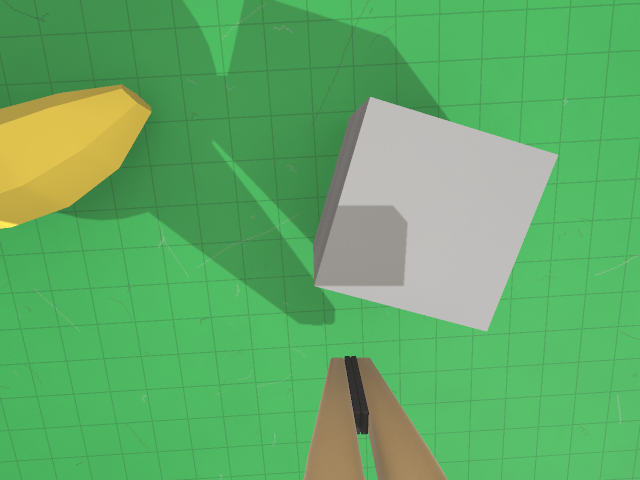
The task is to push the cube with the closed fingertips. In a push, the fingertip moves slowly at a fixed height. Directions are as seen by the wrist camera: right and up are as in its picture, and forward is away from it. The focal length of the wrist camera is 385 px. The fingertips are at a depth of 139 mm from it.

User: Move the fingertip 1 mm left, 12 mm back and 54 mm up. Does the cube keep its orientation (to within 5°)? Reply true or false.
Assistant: false

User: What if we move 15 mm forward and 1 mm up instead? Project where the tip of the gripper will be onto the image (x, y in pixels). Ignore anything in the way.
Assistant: (347, 349)
